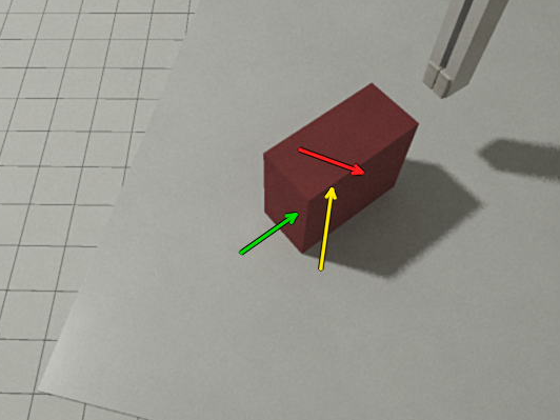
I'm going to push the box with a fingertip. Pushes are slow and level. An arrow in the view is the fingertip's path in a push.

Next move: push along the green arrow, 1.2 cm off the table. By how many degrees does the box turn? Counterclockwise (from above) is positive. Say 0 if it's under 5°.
0
